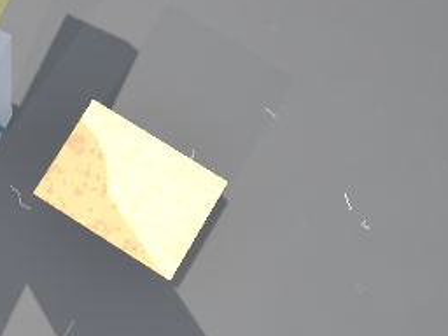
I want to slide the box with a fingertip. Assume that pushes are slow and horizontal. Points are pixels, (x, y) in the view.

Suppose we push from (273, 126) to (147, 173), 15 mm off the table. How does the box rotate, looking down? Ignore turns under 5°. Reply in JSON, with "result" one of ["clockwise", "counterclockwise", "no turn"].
{"result": "no turn"}
